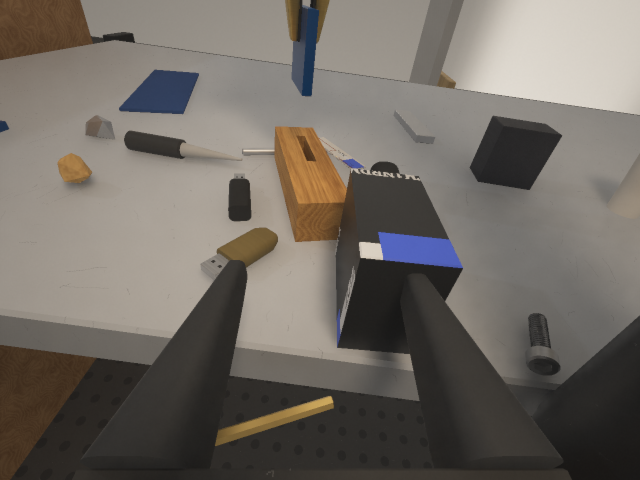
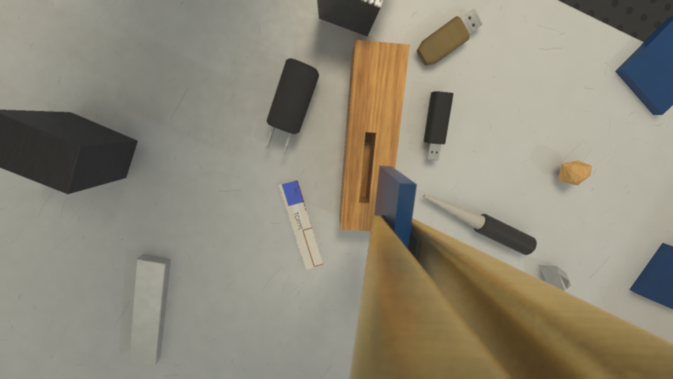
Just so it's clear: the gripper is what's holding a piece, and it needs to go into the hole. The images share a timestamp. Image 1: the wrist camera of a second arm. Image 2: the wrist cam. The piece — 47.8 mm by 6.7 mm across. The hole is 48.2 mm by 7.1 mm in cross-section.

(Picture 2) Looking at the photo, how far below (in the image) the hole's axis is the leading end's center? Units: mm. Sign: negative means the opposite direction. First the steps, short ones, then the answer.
Leading end at (380,208), hole at (367,168)
Gap along the axis ≈ 39.3 mm
Pushed straight in, it lands at (371,191)
Its miss has a component of 23.3 px down in the image
Scale that way ≈ 1.44 px/mm
Offset = 23.3 / 1.44 = 16.2 mm
So: +16.2

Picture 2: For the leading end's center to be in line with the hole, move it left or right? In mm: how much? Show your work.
Leading end at (380,208), hole at (367,168)
Gap along the axis ≈ 39.3 mm
Pushed straight in, it lands at (371,191)
Its miss has a component of 4.3 px right
Scale that way ≈ 1.46 px/mm
Offset = 4.3 / 1.46 = 2.9 mm
So: left, 2.9 mm
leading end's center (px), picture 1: (300,87)
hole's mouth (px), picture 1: (305,147)
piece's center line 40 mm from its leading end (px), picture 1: (305,21)
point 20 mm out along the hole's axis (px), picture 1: (307,121)
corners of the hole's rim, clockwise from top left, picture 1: (296,135), (304,135), (316,161), (306,161)
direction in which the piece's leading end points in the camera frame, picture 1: [-0.11, 0.78, 0.61]
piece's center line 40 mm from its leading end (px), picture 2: (396,234)
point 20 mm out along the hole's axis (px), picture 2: (371,173)
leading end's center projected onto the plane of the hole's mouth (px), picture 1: (297,139)
